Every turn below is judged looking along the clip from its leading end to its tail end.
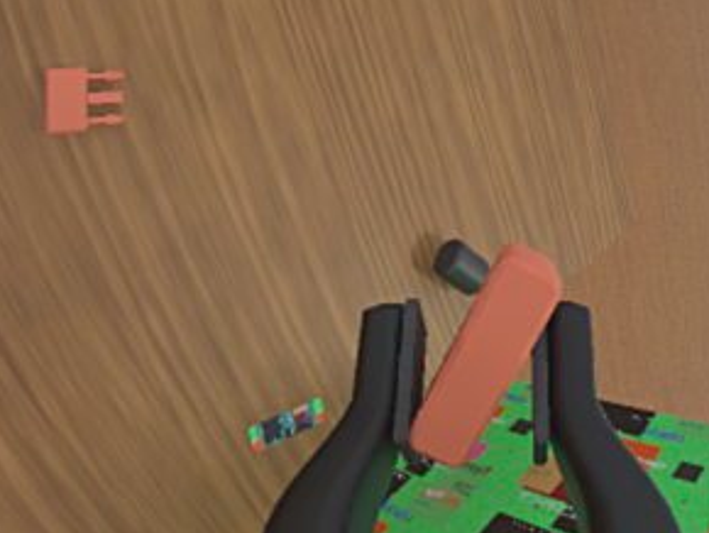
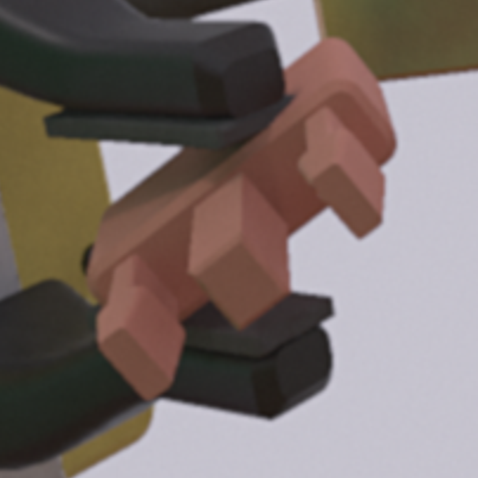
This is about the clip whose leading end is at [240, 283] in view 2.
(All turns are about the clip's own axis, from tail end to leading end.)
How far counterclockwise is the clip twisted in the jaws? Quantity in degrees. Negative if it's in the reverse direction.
+29
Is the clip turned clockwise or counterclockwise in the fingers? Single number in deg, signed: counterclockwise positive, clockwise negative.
+29
